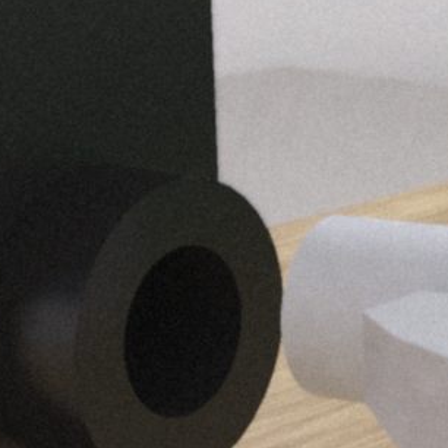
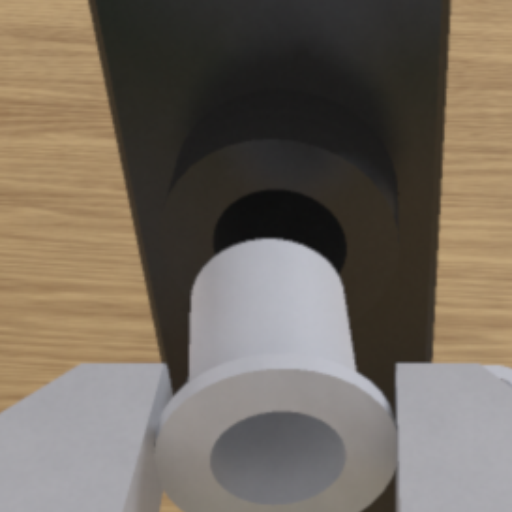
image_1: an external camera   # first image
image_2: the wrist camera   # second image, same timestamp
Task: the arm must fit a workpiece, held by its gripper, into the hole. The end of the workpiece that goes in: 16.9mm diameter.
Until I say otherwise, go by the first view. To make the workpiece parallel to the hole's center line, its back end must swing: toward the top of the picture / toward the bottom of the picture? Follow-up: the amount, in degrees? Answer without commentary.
Down, 3 degrees
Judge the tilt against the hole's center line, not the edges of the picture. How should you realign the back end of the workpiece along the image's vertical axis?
Tilt it down
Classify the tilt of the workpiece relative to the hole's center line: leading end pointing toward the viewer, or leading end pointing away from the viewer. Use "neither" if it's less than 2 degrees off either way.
Toward
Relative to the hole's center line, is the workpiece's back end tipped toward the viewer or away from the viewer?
Away
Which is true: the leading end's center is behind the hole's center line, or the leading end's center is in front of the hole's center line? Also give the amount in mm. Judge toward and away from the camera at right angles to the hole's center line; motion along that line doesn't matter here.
In front, 1 mm
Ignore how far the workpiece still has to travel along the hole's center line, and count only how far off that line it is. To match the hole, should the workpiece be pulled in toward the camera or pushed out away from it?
Pushed out
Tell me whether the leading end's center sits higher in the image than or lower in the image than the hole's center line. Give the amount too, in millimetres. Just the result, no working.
Higher, 5 mm
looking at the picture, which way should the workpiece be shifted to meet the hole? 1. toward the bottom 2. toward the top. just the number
1
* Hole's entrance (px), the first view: (184, 331)
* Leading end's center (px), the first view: (330, 305)
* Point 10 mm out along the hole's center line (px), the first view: (262, 347)
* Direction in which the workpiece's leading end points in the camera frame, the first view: [-0.84, -0.07, 0.54]
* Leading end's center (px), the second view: (268, 303)
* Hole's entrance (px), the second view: (280, 247)
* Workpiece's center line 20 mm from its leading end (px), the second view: (276, 431)
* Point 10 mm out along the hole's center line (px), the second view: (274, 295)
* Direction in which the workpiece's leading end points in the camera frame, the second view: [-0.12, -0.68, 0.72]
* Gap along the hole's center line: 18 mm
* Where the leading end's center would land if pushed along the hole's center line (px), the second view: (280, 212)
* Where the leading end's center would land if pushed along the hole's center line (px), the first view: (185, 279)
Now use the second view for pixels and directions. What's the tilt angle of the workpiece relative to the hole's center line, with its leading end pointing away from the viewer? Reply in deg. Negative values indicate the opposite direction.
1
